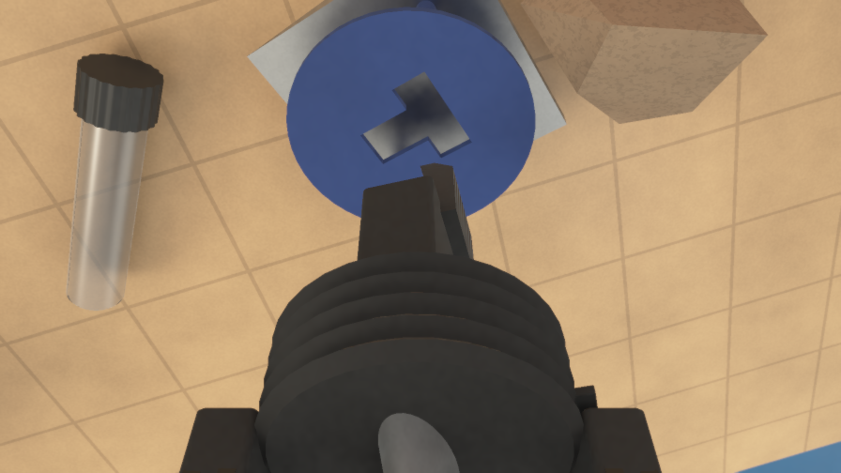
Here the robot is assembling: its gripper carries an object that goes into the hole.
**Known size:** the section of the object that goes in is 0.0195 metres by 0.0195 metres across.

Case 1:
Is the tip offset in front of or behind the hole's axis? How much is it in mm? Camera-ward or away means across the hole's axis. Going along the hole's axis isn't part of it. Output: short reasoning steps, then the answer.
Tip at [417, 185], hole at [409, 129]
Gap along the axis ≈ 18.5 mm
Pushed straight in, it lands at [418, 141]
Its miss has a component of 11.2 px away from the viewer
Scale that way ≈ 3.52 px/mm
Offset = 11.2 / 3.52 = 3.2 mm
Final answer: 3.2 mm behind

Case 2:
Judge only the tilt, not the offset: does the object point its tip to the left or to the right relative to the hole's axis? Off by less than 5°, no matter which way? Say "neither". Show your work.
Tip at [417, 185]
50 mm back along its center line: [419, 362]
If it were straight, that would be at [414, 360]
The difference has a component of 5.2 px to the right
At about 5.94 px/mm, that's 5.2 / 5.94 = 0.9 mm
Its rear end leans asin(0.9 / 50) = 1° that way, so its tip points to the left
Final answer: neither

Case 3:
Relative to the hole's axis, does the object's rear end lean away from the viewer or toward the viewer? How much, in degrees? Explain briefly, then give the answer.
Tip at [417, 185]
50 mm back along its center line: [419, 362]
If it were straight, that would be at [414, 360]
The difference has a component of 1.8 px away from the viewer
At about 3.81 px/mm, that's 1.8 / 3.81 = 0.5 mm
Its rear end leans asin(0.5 / 50) = 1° that way, so its tip points toward the viewer
Final answer: 1° away

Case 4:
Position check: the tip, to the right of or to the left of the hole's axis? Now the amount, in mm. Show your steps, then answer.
Tip at [417, 185], hole at [409, 129]
Gap along the axis ≈ 18.5 mm
Pushed straight in, it lands at [418, 141]
Its miss has a component of 9.1 px to the right
Scale that way ≈ 4.09 px/mm
Offset = 9.1 / 4.09 = 2.2 mm
Final answer: 2.2 mm right

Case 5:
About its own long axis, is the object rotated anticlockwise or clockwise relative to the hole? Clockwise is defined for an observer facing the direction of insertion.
Clockwise

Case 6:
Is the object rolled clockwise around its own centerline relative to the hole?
Yes
